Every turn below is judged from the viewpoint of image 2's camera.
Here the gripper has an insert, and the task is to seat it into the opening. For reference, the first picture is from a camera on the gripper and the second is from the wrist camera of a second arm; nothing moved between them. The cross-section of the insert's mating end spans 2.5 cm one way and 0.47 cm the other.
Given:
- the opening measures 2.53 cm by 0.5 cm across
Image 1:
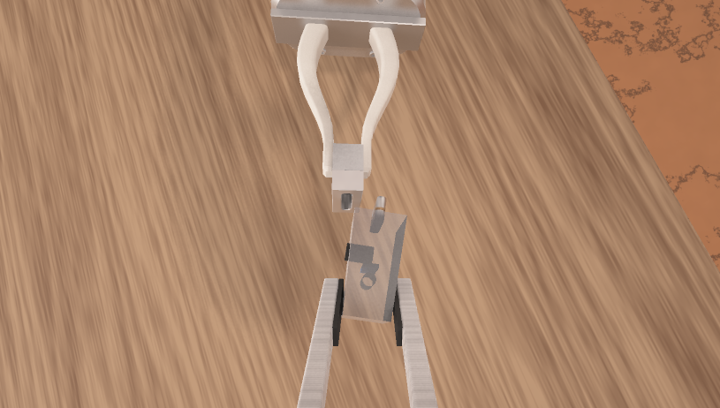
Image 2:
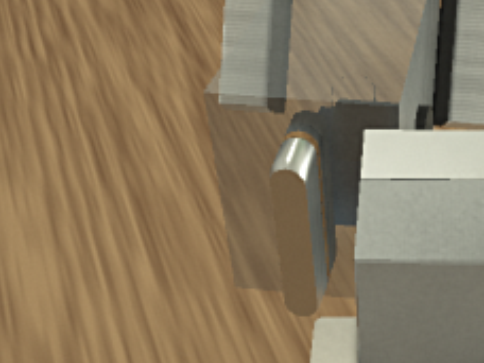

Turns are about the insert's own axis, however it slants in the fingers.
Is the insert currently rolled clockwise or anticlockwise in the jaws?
Anticlockwise
